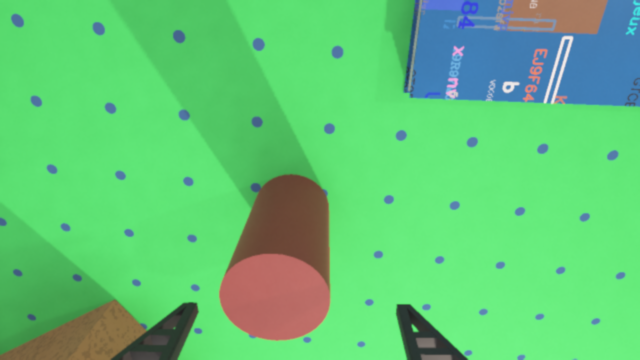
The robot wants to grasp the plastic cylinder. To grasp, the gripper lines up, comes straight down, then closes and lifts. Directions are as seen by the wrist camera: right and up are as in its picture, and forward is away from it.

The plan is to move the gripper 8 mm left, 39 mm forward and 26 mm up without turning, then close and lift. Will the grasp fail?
Yes

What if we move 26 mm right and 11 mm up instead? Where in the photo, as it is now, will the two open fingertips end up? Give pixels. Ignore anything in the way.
(275, 274) and (474, 276)

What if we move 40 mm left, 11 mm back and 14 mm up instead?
(58, 274) and (274, 275)

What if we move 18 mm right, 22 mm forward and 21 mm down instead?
(262, 339) and (430, 341)

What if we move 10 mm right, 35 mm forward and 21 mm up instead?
(248, 230) and (401, 230)
